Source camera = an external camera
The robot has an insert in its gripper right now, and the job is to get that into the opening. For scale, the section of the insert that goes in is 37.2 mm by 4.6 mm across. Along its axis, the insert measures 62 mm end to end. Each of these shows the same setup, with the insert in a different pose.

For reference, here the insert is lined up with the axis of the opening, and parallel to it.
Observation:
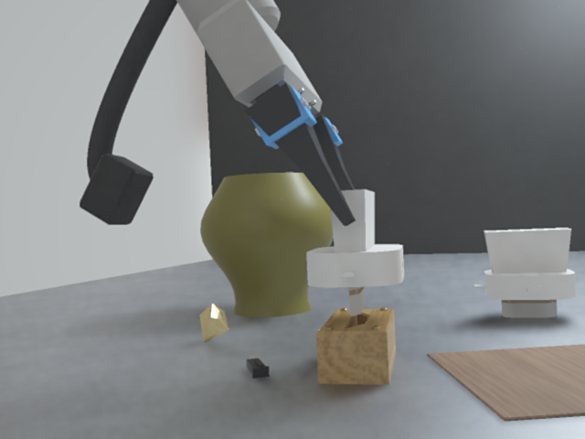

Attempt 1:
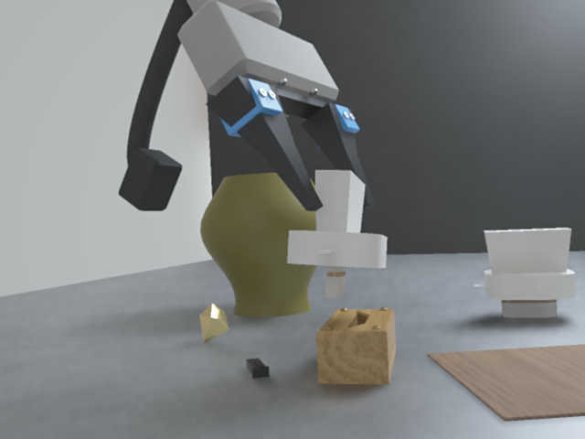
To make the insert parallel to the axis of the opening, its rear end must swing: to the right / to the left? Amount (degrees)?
left, 5°

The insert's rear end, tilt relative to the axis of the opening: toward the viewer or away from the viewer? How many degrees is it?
away, 4°

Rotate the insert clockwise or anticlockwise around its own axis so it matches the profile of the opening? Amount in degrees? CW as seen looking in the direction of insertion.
anticlockwise, 2°

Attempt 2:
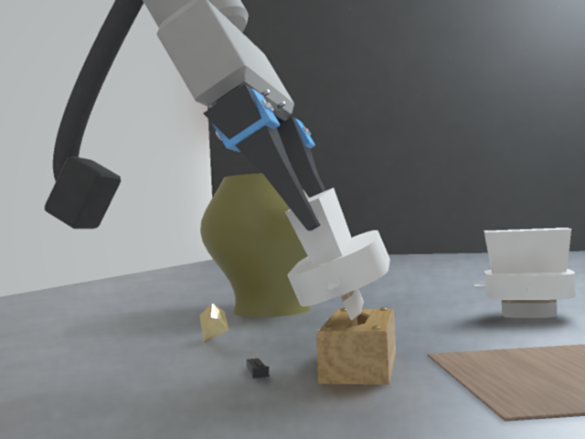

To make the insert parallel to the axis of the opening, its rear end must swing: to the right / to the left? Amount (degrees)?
right, 20°

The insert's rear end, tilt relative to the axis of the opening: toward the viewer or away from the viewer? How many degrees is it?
toward, 5°

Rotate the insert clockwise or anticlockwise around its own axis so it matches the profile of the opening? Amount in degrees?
0°

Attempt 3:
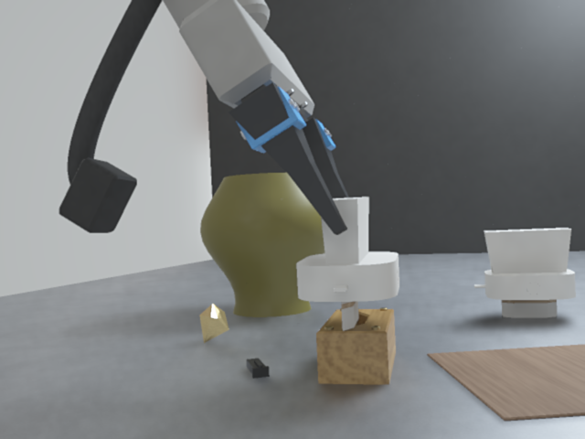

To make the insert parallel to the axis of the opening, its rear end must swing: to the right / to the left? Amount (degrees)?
0°

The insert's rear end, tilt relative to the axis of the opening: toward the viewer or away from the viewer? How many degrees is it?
toward, 2°

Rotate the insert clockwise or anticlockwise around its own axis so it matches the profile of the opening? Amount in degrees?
0°

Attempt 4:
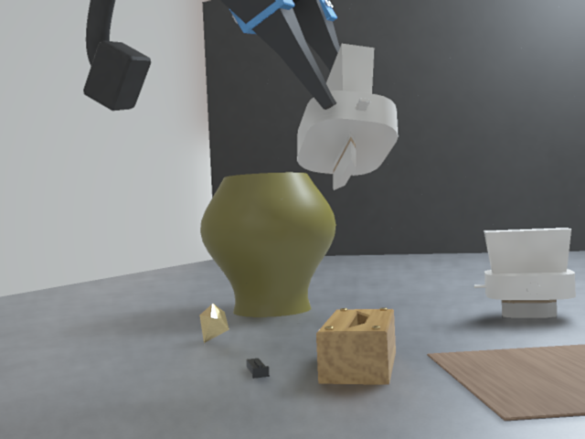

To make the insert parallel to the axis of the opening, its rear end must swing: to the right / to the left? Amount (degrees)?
left, 1°

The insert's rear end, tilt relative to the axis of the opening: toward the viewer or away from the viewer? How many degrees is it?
away, 24°

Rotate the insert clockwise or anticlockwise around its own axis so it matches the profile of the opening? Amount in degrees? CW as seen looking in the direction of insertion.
clockwise, 23°
